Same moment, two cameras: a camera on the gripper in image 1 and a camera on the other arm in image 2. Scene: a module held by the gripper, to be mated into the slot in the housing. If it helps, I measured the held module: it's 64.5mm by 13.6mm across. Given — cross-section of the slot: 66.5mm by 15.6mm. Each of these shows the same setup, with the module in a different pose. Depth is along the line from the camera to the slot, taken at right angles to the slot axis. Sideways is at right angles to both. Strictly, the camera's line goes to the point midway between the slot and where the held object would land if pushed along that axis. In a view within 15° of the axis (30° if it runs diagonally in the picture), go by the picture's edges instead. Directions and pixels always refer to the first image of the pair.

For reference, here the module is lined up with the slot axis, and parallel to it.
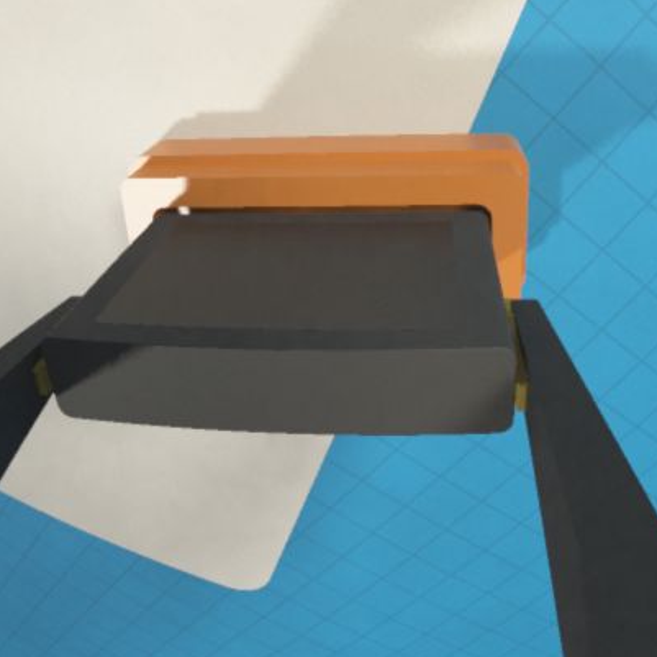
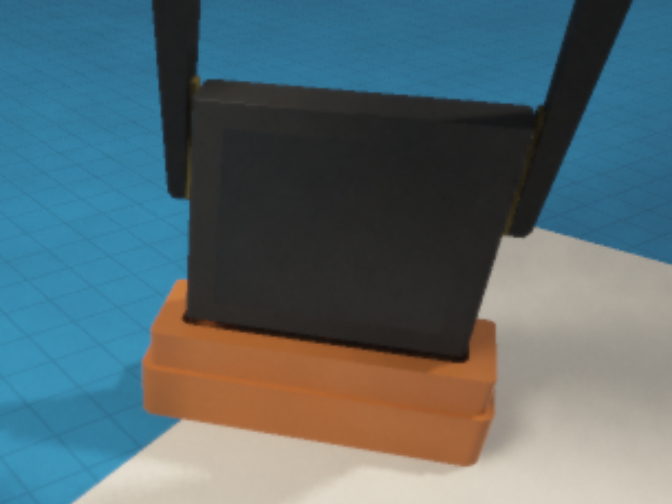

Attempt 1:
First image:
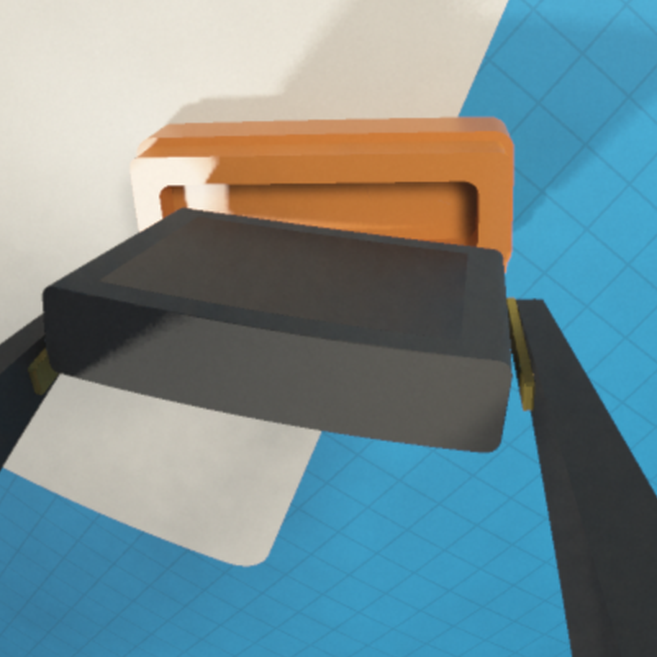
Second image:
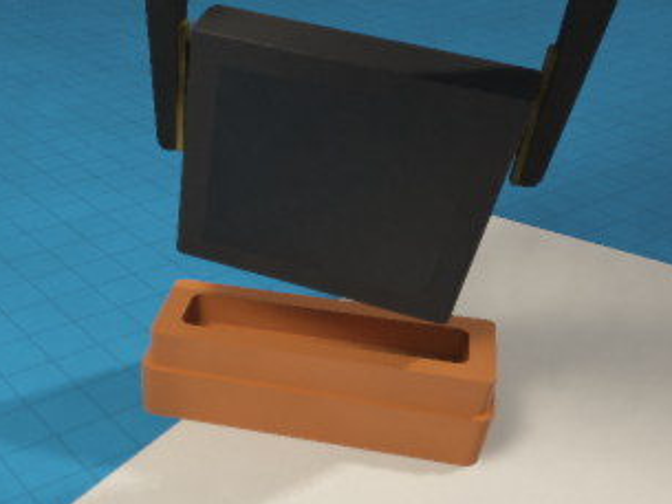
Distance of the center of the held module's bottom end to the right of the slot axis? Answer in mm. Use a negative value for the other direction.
6
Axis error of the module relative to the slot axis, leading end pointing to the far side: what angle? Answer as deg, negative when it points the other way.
4.9
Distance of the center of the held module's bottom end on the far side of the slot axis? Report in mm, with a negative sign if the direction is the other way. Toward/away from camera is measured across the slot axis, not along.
3
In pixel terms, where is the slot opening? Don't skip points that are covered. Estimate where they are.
(314, 219)
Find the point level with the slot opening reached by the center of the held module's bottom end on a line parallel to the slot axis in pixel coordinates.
(338, 240)

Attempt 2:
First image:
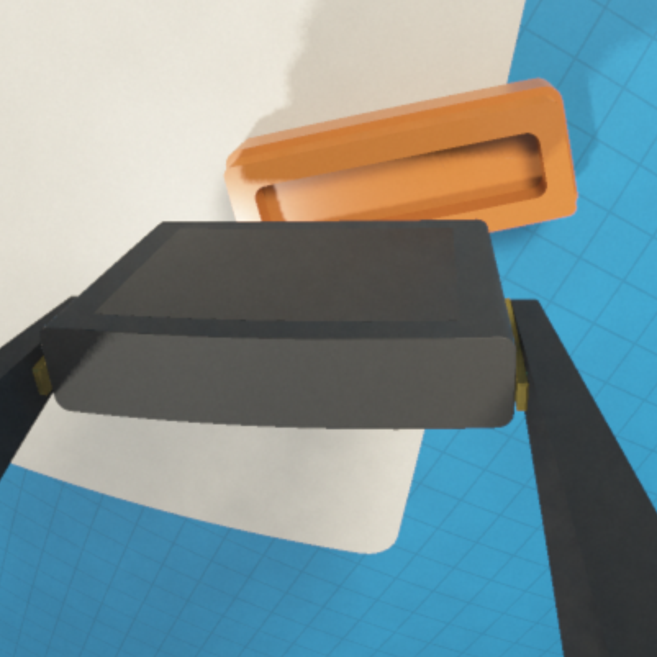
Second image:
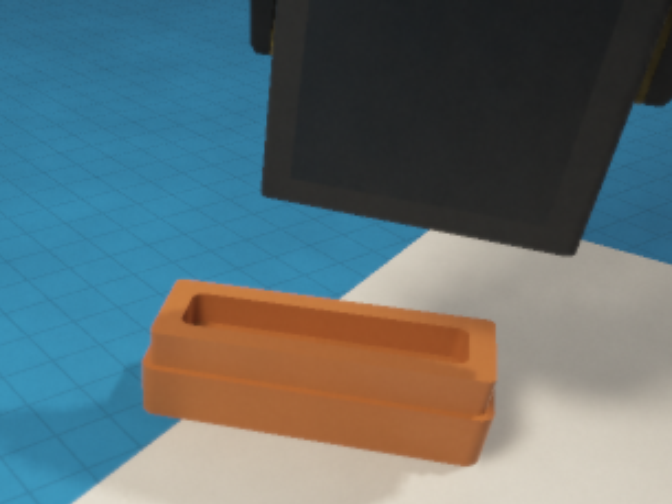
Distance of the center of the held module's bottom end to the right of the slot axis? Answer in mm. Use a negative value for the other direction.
-13
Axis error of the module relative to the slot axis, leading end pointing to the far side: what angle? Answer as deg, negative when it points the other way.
1.9
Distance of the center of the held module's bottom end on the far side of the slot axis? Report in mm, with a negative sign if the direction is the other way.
7
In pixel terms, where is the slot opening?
(399, 192)
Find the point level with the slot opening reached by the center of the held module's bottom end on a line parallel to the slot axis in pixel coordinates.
(337, 206)
